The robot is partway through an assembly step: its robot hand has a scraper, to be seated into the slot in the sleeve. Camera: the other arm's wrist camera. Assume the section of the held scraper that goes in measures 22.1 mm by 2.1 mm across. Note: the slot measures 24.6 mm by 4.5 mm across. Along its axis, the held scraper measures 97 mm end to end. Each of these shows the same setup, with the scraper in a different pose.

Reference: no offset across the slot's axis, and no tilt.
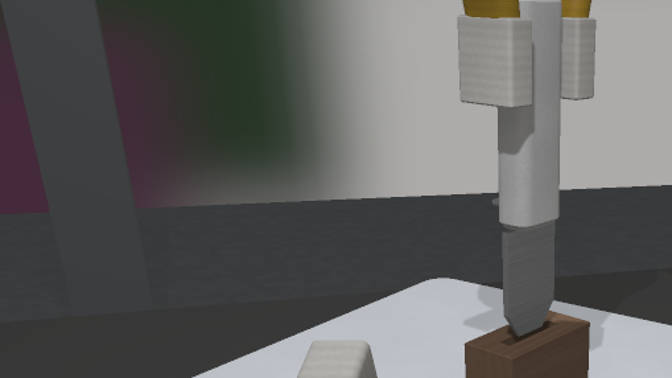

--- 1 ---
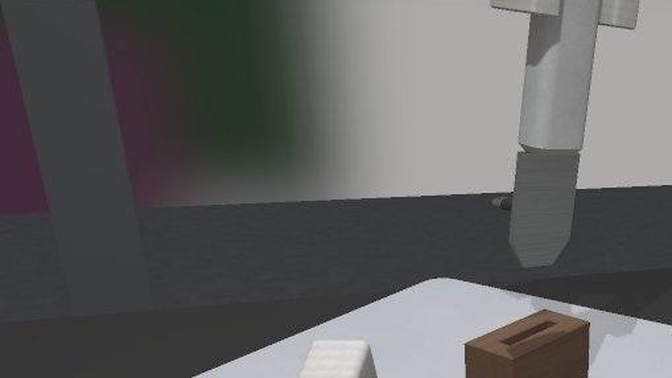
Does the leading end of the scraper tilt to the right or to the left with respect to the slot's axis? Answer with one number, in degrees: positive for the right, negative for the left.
-6
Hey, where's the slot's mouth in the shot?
x=529, y=331

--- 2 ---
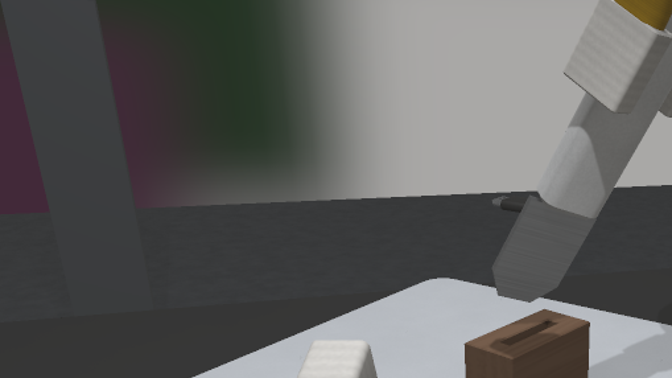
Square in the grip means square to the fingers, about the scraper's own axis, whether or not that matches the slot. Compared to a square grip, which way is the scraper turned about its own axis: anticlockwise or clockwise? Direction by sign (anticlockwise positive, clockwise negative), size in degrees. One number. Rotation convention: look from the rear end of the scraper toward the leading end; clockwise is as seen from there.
-30
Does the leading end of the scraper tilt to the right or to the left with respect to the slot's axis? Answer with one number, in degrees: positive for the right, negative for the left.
-25
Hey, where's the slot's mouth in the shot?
x=529, y=331
